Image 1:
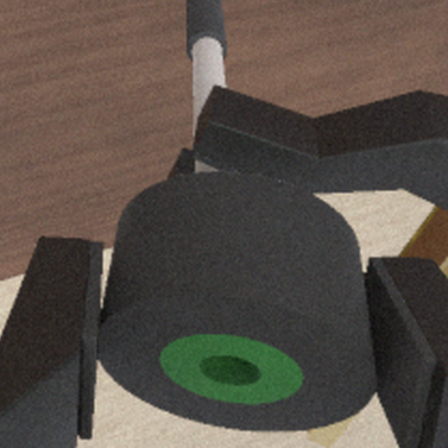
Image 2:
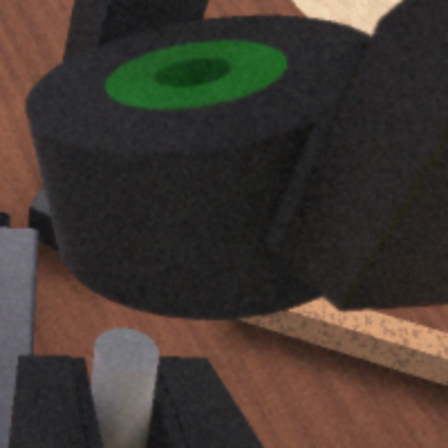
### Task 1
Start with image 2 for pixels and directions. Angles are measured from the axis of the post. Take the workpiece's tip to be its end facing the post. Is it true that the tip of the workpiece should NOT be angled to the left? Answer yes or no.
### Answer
no

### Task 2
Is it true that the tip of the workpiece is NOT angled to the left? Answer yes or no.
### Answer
yes

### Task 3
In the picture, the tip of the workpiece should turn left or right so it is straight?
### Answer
left

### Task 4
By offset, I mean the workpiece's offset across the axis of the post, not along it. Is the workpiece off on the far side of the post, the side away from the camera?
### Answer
Yes

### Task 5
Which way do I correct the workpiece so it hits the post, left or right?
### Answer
left
